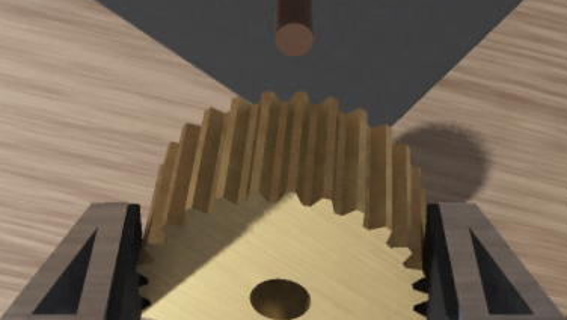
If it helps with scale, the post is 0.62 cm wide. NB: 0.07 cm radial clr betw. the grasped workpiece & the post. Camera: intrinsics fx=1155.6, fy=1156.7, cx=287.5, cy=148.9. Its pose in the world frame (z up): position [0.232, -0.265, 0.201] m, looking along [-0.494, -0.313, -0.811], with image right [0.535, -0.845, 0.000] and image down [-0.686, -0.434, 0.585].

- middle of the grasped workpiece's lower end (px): (290, 196)
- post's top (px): (294, 39)
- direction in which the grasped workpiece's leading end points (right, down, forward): [0.07, -0.65, 0.76]
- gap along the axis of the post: 39.6 mm
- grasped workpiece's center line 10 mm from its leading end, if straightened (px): (290, 245)
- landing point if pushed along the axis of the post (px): (290, 45)

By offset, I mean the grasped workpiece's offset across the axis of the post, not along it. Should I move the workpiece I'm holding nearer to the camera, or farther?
I should move it nearer.

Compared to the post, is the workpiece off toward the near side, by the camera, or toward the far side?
Toward the far side, 1.0 mm.

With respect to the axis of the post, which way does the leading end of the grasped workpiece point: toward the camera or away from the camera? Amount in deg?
toward, 5 deg

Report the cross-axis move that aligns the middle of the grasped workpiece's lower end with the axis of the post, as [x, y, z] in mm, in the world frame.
[1.2, -0.1, 0.0]

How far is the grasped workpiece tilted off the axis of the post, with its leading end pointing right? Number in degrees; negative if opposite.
4

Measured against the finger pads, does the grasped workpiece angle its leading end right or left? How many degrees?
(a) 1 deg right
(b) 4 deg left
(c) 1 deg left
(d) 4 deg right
d

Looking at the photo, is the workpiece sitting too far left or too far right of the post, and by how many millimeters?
Too far left, 0.7 mm

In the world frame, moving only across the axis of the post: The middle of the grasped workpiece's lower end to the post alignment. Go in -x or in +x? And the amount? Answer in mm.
+x, 1.2 mm

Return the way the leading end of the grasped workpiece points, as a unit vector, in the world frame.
[0.11, -0.01, -0.99]
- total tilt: 6 deg
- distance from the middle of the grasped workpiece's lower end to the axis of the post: 1.2 mm
